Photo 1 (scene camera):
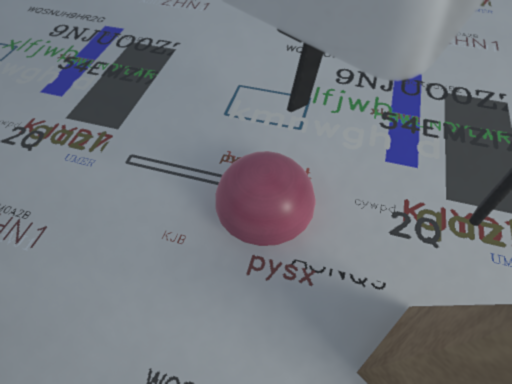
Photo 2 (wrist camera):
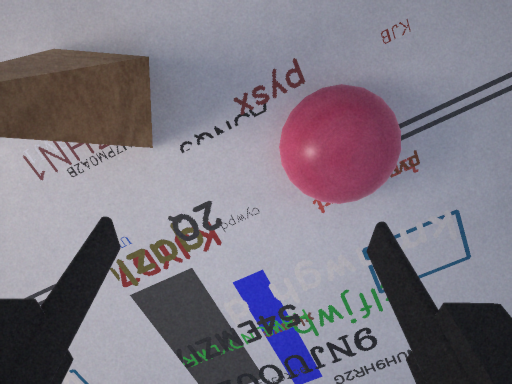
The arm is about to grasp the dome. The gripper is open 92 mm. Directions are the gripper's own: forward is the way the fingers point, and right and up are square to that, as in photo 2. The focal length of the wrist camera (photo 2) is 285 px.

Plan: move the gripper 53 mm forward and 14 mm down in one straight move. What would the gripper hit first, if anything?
The dome

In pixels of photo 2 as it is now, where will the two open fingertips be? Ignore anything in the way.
(161, 186) and (330, 189)
